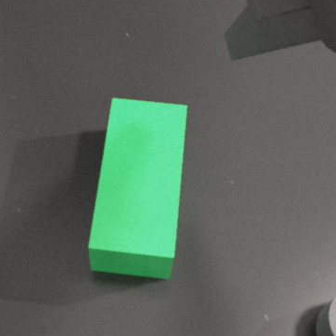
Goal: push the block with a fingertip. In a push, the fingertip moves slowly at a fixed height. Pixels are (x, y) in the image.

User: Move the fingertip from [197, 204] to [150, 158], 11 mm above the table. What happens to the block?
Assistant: It slides, and turns counterclockwise by about 25° (seen from above).
